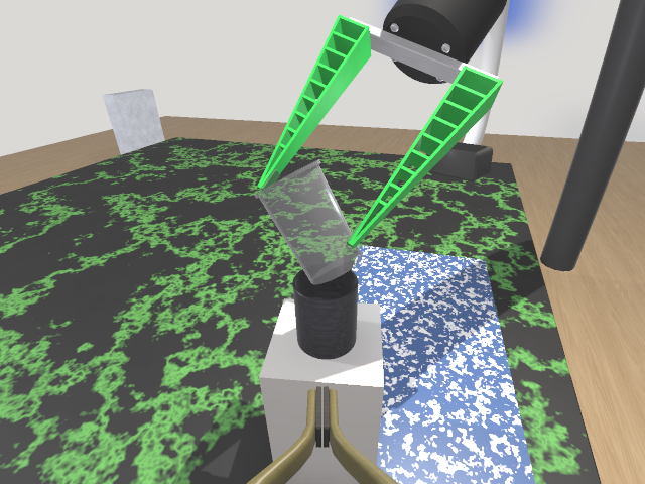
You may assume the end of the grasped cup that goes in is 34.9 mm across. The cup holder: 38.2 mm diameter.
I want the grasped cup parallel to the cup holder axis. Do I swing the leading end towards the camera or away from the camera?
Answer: Away

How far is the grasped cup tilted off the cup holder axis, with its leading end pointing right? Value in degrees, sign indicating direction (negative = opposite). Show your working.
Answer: Leading end at (336,268)
50 mm back along its center line: (296,195)
If it were straight, that would be at (336,190)
The difference has a component of 41.2 px left
At about 1.8 px/mm, that's 41.2 / 1.8 = 22.9 mm
Its tail end leans asin(22.9 / 50) = 27° that way, so its leading end points right
Answer: 27

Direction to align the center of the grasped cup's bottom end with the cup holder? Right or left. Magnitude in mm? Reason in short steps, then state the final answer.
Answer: Leading end at (336,268), cup holder at (325,280)
Gap along the axis ≈ 11.7 mm
Pushed straight in, it lands at (336,284)
Its miss has a component of 11.2 px right
Scale that way ≈ 1.6 px/mm
Offset = 11.2 / 1.6 = 7.0 mm
Answer: 7.0 mm left

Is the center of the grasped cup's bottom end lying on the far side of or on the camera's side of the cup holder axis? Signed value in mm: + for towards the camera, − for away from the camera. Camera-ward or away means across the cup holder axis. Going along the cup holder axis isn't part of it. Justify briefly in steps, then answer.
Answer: Leading end at (336,268), cup holder at (325,280)
Gap along the axis ≈ 11.7 mm
Pushed straight in, it lands at (336,284)
Its miss has a component of 4.0 px towards the camera
Scale that way ≈ 0.96 px/mm
Offset = 4.0 / 0.96 = 4.2 mm
Answer: 4.2

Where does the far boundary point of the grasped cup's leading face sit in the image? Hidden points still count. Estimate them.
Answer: (339,259)

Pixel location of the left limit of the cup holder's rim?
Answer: (295,280)

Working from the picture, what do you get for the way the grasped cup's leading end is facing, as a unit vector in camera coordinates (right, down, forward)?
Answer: [0.47, 0.87, 0.17]

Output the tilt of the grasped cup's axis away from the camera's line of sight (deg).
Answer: 75

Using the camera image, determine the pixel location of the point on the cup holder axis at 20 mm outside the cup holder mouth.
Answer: (324,253)
